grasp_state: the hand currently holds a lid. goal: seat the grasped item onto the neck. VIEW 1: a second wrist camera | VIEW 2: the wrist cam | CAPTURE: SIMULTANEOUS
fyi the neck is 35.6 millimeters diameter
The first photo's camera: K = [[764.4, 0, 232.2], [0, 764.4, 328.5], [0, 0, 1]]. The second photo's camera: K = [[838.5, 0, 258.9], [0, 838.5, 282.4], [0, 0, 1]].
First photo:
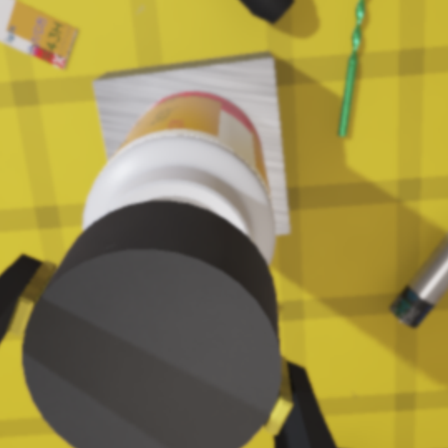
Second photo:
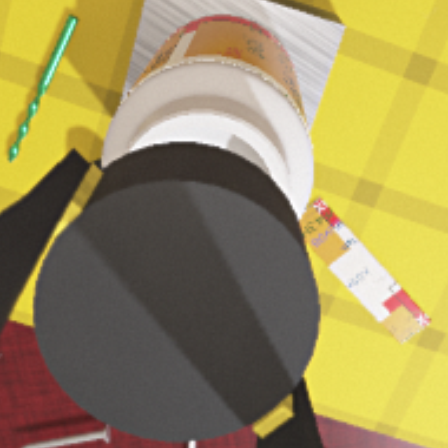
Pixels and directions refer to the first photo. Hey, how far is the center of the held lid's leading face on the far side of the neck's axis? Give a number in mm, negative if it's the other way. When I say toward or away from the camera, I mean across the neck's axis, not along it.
-2
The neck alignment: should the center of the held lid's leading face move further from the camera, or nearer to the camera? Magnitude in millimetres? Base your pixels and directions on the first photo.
Further, 2 mm
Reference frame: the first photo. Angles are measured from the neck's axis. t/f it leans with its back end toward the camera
false
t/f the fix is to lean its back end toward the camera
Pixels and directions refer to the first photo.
true
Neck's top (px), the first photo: (174, 260)
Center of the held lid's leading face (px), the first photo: (166, 306)
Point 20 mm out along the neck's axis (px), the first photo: (167, 293)
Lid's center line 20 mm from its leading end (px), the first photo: (154, 359)
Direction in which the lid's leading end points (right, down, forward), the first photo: [0.02, -0.46, 0.89]
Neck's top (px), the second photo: (202, 198)
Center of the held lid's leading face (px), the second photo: (184, 260)
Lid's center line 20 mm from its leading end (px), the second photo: (179, 309)
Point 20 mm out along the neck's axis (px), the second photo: (195, 234)
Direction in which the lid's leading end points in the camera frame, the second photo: [-0.04, -0.38, 0.92]
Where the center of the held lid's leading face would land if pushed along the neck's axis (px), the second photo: (196, 203)
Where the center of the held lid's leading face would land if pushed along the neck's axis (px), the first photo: (177, 254)
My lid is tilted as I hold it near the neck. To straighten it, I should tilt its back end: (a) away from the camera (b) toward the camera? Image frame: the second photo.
a
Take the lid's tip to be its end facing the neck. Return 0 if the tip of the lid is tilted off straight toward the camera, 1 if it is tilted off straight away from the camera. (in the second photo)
1
